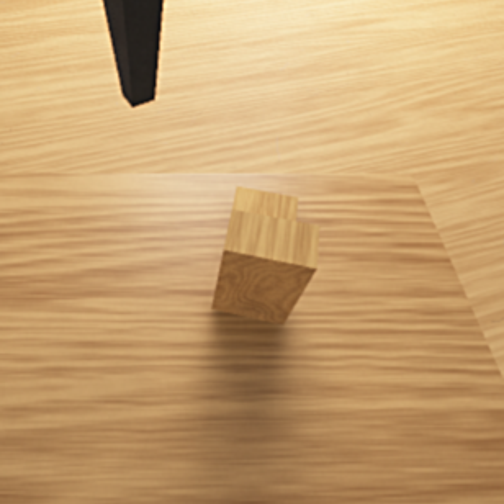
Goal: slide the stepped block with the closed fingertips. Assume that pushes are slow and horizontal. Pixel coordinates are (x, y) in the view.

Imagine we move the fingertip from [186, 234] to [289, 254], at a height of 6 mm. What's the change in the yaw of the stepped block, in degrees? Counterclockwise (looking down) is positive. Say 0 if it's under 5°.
-59
